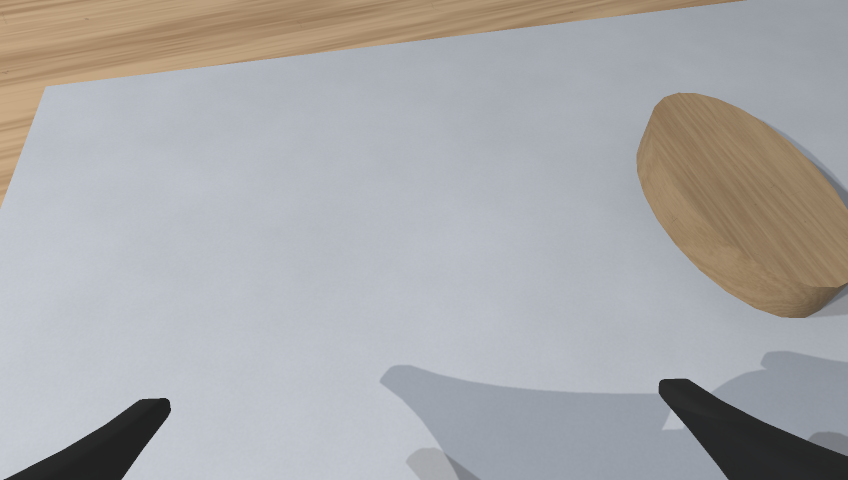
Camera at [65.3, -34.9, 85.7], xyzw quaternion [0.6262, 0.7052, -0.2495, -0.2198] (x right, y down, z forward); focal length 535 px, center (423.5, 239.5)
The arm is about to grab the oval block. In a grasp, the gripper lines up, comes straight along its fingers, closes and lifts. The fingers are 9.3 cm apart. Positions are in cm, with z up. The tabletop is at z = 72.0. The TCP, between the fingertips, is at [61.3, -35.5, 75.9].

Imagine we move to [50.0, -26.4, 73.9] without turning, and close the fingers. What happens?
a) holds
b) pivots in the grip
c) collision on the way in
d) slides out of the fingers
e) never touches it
e
